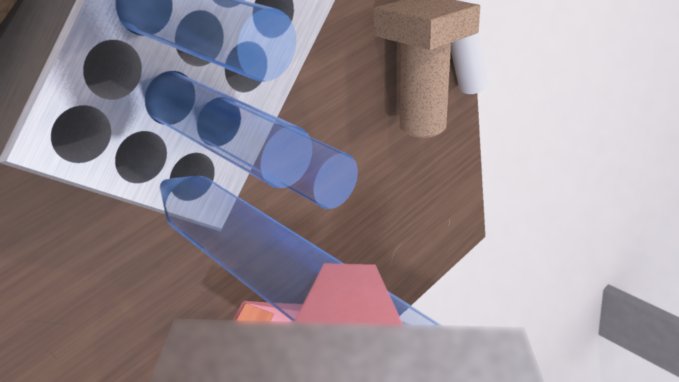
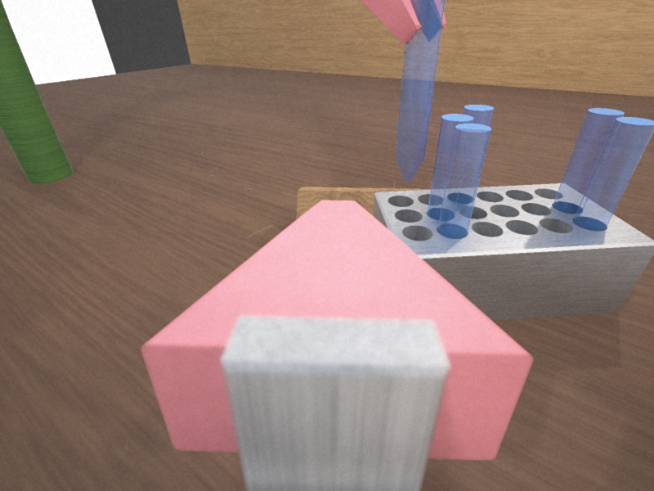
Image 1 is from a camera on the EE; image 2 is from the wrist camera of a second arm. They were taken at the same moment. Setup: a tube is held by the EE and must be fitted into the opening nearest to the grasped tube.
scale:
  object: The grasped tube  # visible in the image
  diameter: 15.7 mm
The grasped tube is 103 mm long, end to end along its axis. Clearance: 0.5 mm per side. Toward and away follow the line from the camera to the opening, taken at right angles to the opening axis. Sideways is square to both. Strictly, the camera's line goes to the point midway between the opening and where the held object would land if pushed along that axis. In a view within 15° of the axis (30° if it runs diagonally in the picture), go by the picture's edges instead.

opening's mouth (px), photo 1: [141, 157]
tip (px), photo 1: [166, 185]
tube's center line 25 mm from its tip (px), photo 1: [215, 220]
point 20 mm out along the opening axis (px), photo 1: [174, 180]
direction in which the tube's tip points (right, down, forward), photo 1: [-0.67, -0.35, 0.65]
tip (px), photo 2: [407, 181]
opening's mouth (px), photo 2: [408, 215]
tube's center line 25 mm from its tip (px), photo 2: [412, 137]
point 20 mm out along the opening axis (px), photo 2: [411, 185]
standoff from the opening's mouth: 21.4 mm
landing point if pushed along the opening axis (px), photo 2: [403, 213]
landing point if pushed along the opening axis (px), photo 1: [130, 160]

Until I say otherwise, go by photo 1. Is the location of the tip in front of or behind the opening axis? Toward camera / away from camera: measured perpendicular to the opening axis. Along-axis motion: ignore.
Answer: in front

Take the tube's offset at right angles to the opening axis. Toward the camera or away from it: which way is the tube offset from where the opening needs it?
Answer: Toward

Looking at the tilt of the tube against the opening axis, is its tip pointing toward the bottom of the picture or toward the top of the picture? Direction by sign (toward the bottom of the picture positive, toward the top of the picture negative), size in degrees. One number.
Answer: 0

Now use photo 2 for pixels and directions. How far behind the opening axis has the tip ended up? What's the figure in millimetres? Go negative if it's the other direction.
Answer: 2.0
